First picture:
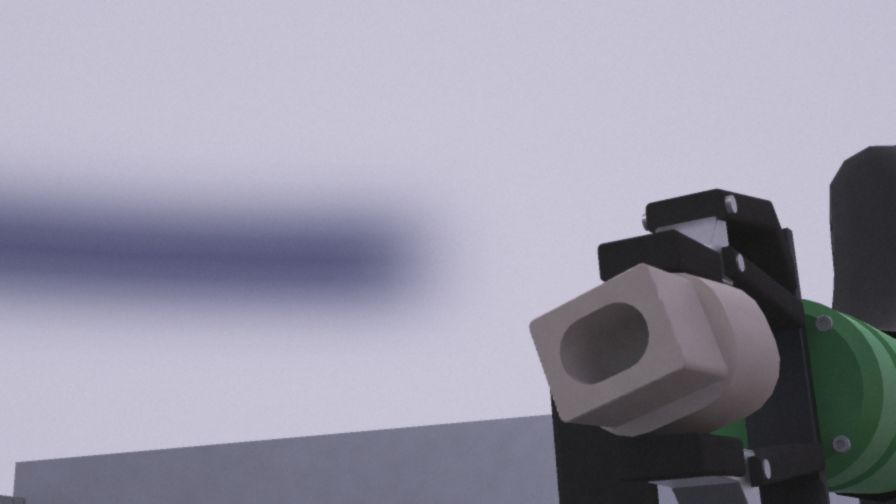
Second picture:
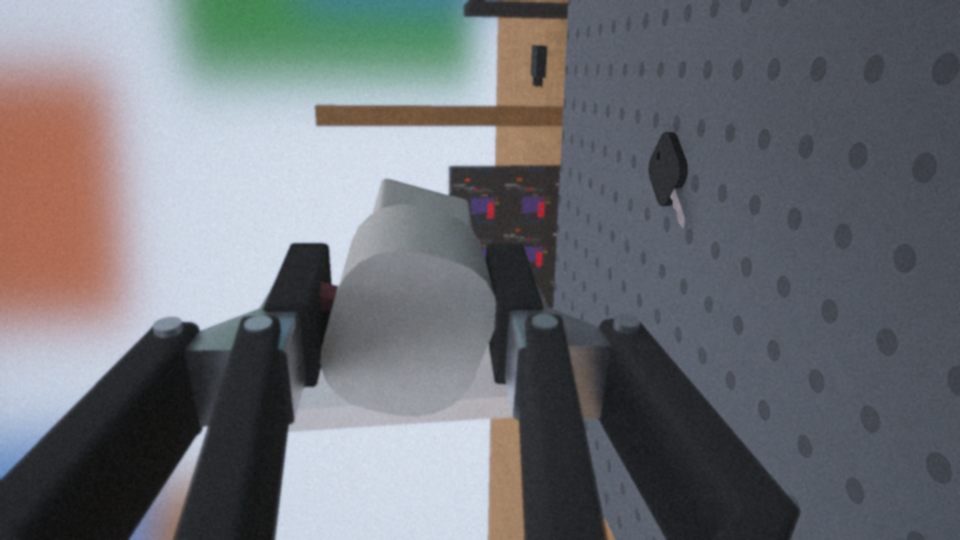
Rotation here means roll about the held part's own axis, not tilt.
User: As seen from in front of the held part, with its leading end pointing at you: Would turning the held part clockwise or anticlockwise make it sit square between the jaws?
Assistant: clockwise
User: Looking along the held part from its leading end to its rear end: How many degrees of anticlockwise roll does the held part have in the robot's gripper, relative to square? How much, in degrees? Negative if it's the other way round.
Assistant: 16
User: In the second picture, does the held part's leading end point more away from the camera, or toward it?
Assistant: away
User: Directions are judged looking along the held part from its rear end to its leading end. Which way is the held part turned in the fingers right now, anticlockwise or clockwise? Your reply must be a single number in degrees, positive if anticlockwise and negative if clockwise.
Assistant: -16
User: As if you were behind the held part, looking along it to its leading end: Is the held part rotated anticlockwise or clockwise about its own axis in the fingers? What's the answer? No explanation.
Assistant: clockwise
